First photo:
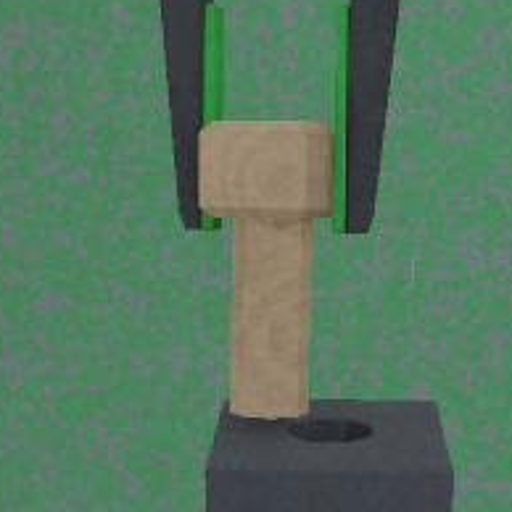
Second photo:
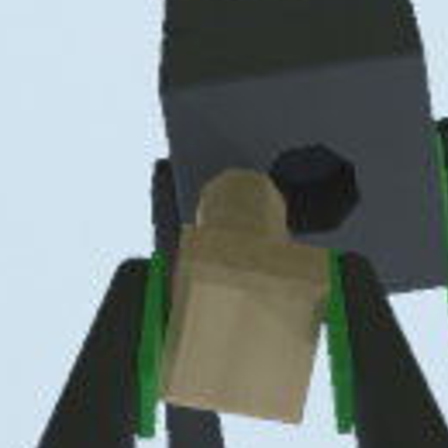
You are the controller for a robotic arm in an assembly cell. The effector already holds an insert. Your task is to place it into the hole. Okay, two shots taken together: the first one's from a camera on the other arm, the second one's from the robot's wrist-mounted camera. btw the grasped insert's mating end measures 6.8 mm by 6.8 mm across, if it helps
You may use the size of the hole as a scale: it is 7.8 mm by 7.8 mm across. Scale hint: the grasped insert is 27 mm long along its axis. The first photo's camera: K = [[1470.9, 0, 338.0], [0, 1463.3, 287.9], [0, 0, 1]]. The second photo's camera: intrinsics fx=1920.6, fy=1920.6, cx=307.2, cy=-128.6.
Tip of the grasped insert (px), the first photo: [269, 412]
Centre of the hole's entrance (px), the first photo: [329, 429]
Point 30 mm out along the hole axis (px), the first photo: [331, 112]
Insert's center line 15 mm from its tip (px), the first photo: [271, 254]
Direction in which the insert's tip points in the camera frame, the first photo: [-0.02, 1.00, 0.07]
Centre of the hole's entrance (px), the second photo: [309, 190]
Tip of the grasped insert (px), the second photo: [240, 209]
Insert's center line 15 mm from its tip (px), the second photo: [241, 279]
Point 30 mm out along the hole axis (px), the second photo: [328, 394]
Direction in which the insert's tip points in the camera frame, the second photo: [-0.04, -0.17, 0.98]
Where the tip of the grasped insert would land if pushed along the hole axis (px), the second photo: [240, 199]
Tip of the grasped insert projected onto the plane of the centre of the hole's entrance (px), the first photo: [269, 429]
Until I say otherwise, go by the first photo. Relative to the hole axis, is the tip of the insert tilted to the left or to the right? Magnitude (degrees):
1° left
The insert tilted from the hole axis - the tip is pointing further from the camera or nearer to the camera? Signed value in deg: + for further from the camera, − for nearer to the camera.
-7
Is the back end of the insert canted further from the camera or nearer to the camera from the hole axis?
Further
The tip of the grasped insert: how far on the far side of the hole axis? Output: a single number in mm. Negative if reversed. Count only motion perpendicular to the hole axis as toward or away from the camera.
0.2
